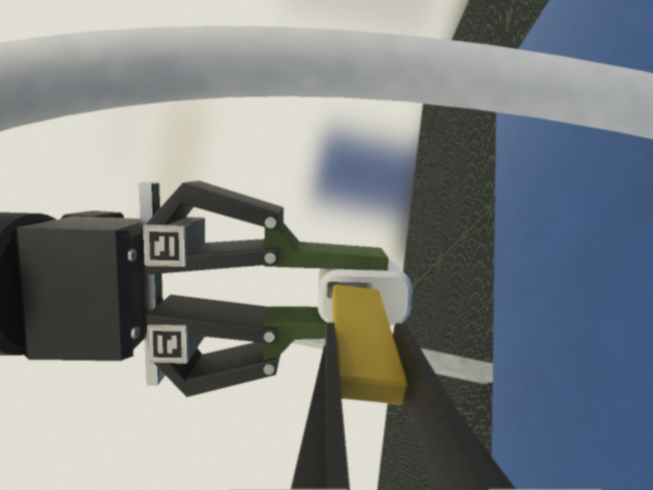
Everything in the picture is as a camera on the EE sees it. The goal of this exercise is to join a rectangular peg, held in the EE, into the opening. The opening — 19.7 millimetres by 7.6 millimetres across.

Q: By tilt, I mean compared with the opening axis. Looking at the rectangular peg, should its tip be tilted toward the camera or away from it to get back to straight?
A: away
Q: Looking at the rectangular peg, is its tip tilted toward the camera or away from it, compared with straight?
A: toward
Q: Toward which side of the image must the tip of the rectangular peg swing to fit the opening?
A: Left
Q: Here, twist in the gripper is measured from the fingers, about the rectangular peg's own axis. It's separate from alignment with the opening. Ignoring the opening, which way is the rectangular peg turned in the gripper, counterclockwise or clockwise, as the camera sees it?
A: It's turned clockwise in the gripper.
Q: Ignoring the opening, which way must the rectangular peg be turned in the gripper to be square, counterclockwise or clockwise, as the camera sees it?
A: It must be turned counterclockwise in the gripper.
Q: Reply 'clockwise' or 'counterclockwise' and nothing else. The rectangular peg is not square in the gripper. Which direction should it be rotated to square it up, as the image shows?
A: counterclockwise
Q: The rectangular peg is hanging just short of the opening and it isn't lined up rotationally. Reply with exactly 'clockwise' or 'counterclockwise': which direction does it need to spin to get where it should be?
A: counterclockwise
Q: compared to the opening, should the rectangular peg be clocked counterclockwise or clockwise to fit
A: counterclockwise
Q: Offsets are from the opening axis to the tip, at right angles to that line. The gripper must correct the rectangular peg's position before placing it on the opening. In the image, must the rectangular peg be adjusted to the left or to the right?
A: To the left
